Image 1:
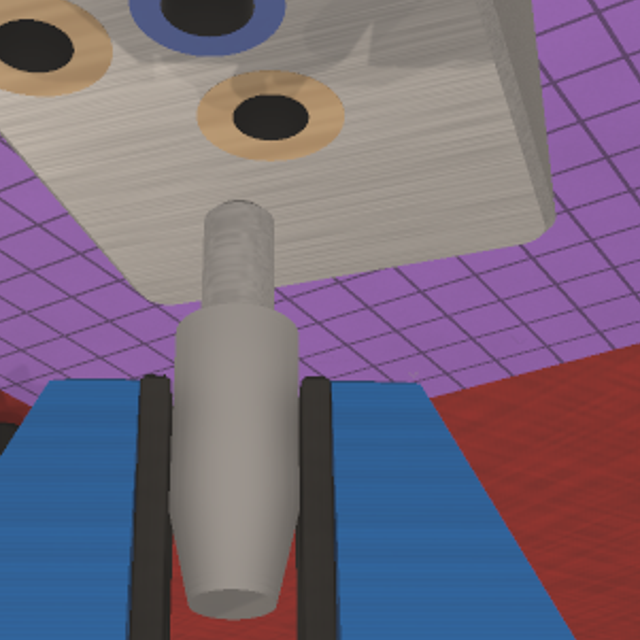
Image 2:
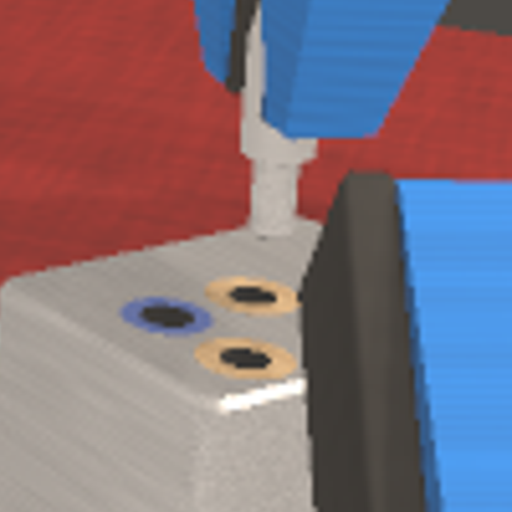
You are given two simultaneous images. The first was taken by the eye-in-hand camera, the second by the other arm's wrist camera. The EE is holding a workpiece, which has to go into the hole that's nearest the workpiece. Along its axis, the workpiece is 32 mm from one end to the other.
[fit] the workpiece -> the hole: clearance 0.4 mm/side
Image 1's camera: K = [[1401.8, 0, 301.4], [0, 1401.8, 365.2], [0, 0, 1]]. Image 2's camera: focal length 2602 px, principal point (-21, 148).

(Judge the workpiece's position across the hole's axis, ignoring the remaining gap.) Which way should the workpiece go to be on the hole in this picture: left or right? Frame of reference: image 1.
right

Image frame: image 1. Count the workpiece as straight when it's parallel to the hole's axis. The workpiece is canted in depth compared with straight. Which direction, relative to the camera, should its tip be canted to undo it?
Toward the camera
